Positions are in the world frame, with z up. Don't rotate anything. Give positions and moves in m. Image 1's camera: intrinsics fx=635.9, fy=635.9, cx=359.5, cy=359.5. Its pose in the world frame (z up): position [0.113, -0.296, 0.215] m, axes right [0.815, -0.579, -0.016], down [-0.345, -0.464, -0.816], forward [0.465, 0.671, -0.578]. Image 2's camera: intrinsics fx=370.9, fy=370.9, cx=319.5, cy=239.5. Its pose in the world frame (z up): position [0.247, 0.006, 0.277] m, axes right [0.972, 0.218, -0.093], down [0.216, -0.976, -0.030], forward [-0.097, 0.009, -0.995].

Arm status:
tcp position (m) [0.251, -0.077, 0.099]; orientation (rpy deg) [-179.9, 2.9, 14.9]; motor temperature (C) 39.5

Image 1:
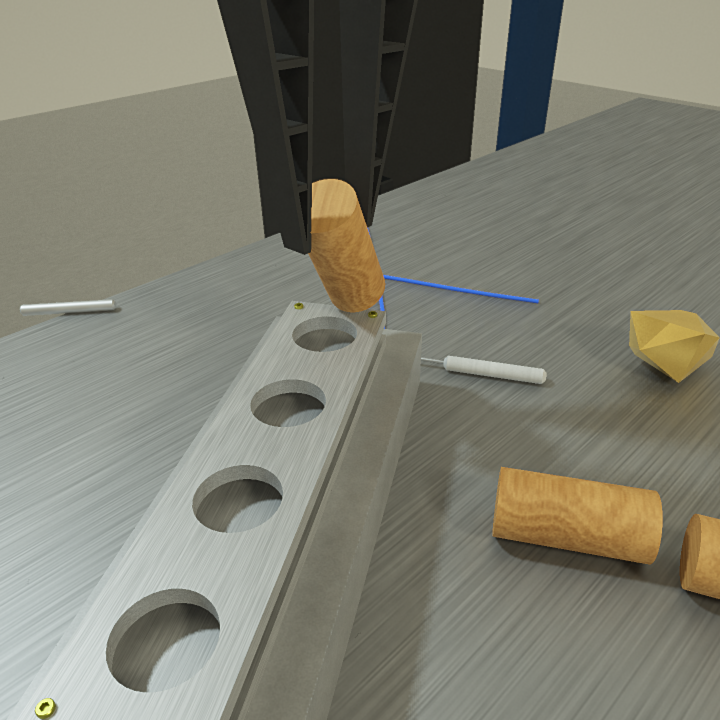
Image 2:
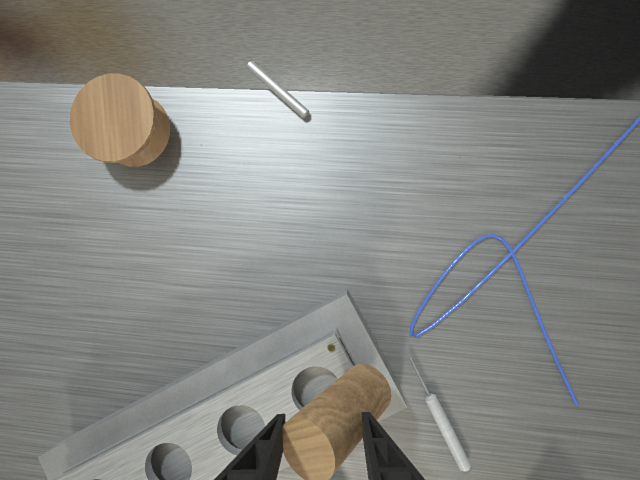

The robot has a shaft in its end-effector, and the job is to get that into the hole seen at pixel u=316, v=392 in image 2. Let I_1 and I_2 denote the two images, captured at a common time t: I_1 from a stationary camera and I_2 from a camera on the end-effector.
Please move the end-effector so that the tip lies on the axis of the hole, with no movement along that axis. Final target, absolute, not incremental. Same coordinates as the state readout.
[0.223, -0.090, 0.099]

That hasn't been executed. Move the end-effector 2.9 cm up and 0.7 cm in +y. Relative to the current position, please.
[0.000, 0.007, 0.029]
